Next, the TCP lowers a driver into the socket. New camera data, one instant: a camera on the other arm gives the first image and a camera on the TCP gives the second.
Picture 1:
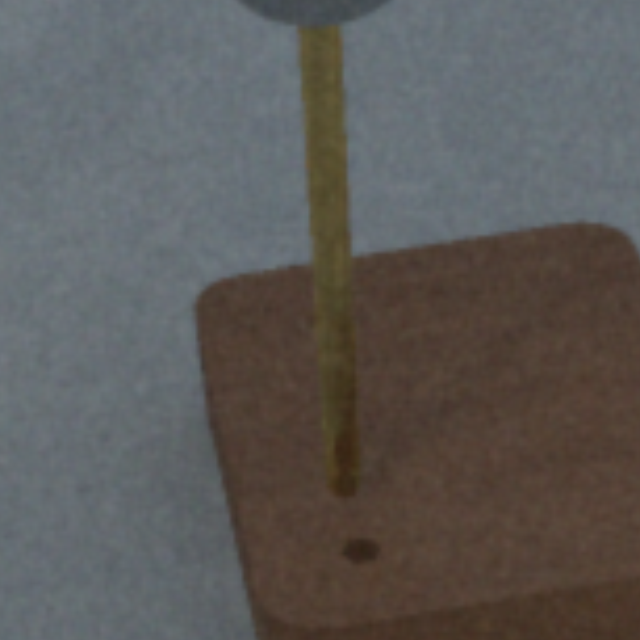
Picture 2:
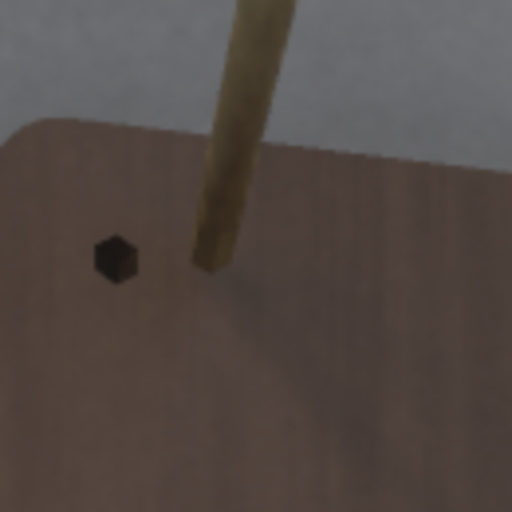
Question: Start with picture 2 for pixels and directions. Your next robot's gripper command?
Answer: Swing the driver's back end 18.5° right, pivoting on its tip. Shift the driver 0.006 m left. Then guide it straight in.
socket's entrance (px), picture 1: (361, 550)
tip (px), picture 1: (343, 486)
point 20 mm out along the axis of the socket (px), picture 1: (344, 364)
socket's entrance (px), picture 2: (116, 259)
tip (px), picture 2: (210, 253)
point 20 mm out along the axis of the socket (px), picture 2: (226, 179)
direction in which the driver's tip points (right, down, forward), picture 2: [0.00, 0.15, 0.99]
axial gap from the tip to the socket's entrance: 0.003 m
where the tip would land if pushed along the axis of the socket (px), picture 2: (195, 263)
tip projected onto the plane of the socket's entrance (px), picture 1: (345, 510)
